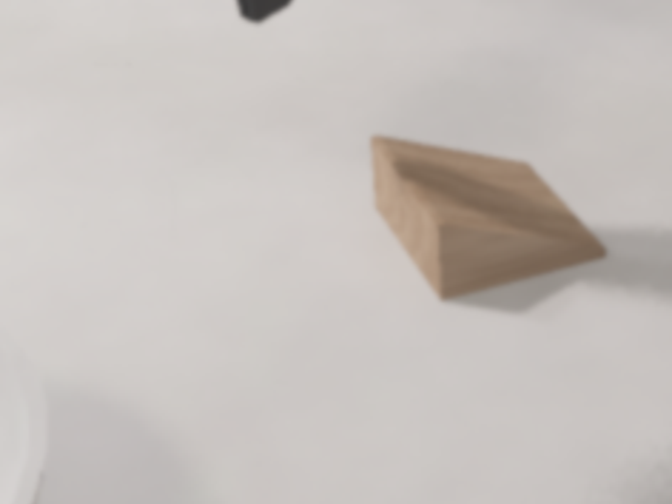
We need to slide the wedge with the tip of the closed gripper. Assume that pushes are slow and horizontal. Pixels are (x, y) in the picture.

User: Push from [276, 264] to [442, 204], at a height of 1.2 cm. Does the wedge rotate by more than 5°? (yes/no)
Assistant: no
